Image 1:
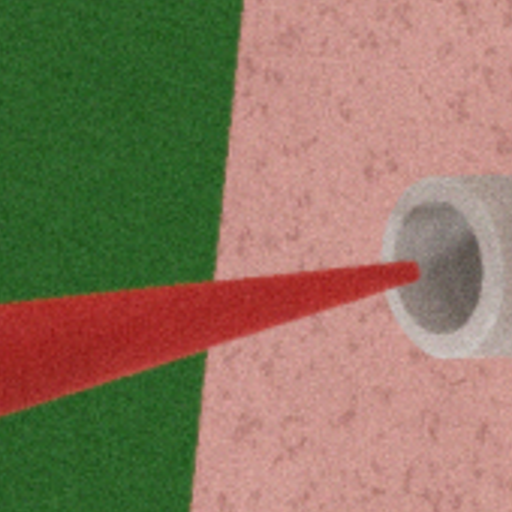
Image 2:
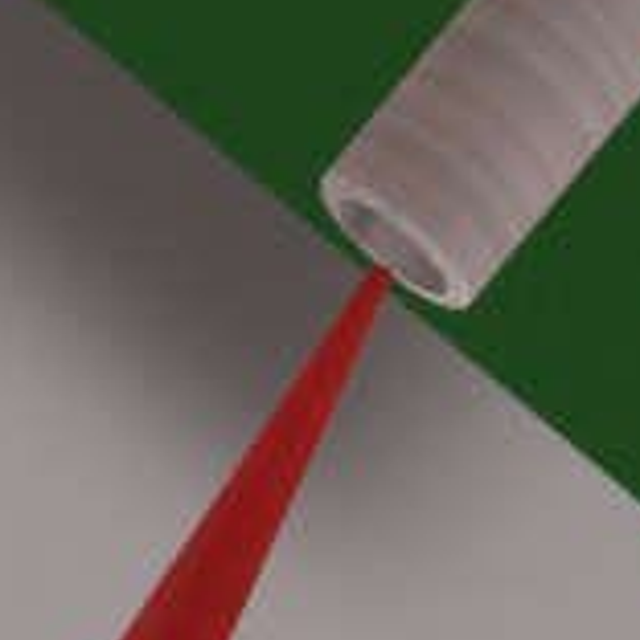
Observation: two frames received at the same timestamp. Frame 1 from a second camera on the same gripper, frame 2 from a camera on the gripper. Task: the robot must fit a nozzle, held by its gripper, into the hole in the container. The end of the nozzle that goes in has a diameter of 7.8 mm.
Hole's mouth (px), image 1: (436, 266)
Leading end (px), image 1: (413, 270)
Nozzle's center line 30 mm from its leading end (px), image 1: (35, 351)
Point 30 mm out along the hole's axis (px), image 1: (72, 276)
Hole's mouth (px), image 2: (391, 246)
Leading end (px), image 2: (384, 268)
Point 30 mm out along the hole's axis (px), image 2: (110, 587)
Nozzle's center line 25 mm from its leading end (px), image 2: (205, 590)
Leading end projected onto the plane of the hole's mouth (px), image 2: (395, 254)
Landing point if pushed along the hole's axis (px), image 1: (427, 270)
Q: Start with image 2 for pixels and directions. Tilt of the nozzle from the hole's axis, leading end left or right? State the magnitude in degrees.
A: Left, 11°
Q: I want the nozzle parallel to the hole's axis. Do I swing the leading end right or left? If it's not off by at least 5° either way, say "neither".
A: Right
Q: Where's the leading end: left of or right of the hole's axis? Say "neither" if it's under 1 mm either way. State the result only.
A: neither
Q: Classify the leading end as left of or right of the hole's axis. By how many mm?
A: Right, 0.5 mm
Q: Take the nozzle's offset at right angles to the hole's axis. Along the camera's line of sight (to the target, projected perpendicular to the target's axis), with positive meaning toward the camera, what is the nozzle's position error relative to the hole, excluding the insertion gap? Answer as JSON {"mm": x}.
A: {"mm": -0.9}
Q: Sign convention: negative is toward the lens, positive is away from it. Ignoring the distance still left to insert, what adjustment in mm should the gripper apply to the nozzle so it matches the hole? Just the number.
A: -0.9
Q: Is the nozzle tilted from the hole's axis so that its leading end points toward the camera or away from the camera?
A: Toward
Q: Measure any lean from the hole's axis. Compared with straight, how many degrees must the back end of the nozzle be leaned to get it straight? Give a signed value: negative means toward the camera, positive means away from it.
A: -3°
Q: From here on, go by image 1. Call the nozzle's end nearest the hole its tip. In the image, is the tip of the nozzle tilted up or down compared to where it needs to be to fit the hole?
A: up
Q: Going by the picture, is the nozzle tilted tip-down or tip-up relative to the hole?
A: tip-up
